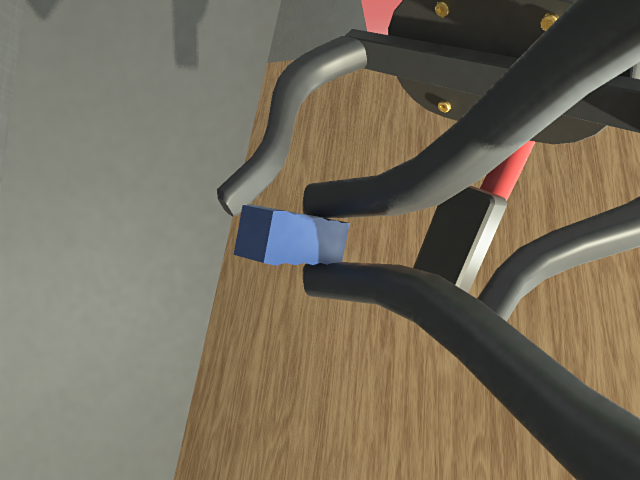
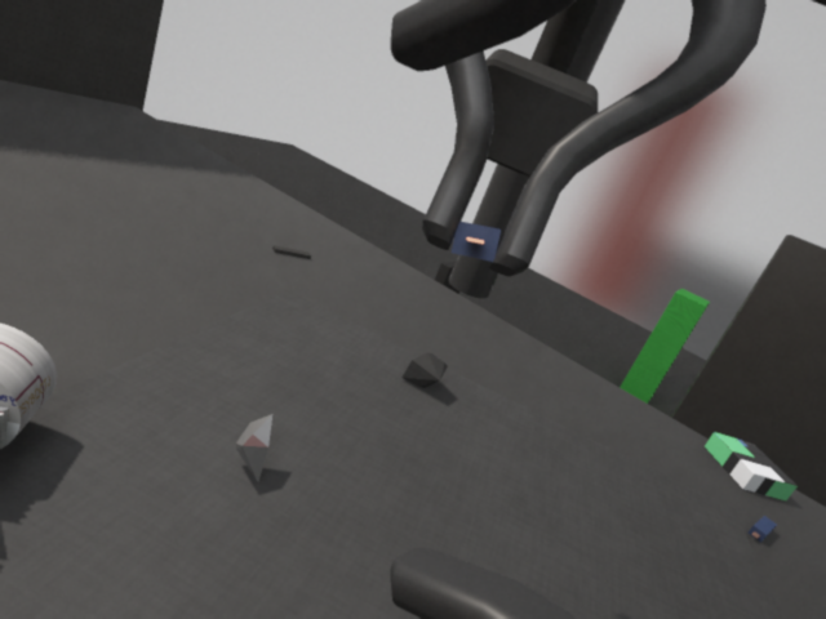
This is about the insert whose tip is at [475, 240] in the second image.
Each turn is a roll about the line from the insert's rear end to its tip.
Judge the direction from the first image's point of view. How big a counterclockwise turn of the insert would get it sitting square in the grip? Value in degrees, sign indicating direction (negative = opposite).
11.1
